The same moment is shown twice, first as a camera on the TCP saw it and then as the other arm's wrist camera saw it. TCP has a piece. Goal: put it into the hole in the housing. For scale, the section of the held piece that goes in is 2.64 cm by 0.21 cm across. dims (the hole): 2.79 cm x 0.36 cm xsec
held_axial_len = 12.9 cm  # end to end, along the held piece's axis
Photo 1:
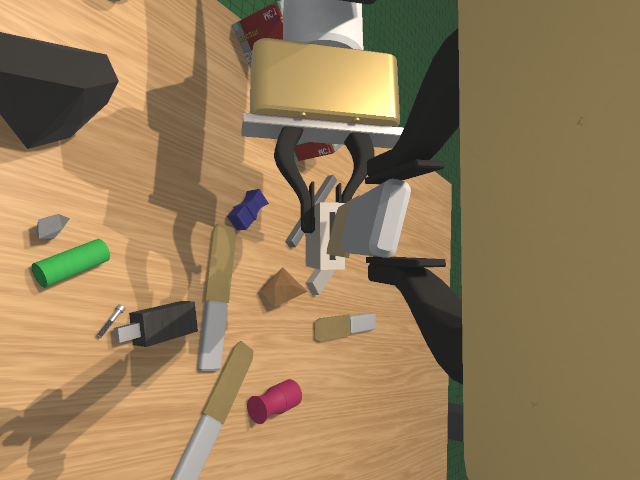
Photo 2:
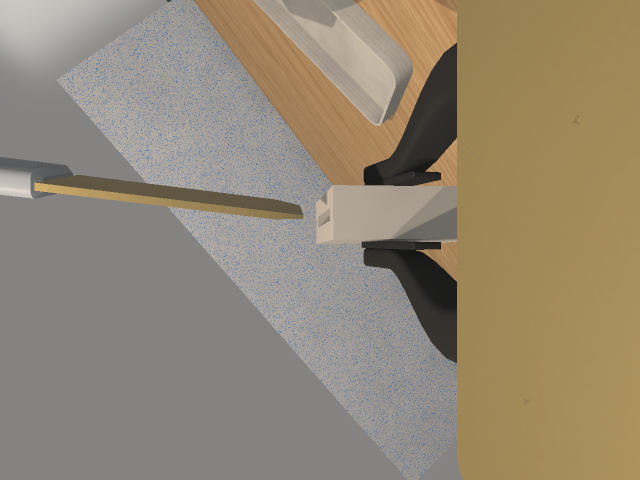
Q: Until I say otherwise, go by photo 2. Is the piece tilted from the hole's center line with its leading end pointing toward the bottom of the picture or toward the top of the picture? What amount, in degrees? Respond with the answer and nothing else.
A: 7.0 degrees down
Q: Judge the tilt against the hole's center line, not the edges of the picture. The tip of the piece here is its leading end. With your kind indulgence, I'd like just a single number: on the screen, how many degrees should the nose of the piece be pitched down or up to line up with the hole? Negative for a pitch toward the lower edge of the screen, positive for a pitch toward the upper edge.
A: +7.0°
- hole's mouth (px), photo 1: [332, 236]
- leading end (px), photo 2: [301, 211]
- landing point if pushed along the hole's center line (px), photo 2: [324, 211]
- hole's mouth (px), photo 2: [323, 218]
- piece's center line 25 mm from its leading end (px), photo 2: [218, 201]
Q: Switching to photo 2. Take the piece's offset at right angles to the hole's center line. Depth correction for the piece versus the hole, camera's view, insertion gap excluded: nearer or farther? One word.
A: farther
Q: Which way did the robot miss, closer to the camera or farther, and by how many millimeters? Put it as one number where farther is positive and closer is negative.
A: -2.3 mm
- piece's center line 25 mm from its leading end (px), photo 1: [338, 230]
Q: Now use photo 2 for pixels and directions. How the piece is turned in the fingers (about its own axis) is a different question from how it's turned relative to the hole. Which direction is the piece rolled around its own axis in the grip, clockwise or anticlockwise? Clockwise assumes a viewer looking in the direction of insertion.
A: clockwise
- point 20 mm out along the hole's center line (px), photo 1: [341, 235]
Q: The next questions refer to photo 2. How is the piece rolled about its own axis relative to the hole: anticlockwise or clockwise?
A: clockwise
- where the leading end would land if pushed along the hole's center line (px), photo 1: [329, 231]
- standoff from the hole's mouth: 7.1 mm
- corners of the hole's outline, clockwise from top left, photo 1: [329, 212], [335, 212], [335, 260], [329, 260]
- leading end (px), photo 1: [332, 231]
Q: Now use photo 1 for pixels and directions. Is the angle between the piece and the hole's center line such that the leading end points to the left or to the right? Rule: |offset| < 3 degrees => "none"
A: right
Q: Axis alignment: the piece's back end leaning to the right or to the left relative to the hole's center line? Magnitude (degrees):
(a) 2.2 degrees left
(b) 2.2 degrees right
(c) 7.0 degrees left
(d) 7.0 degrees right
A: c
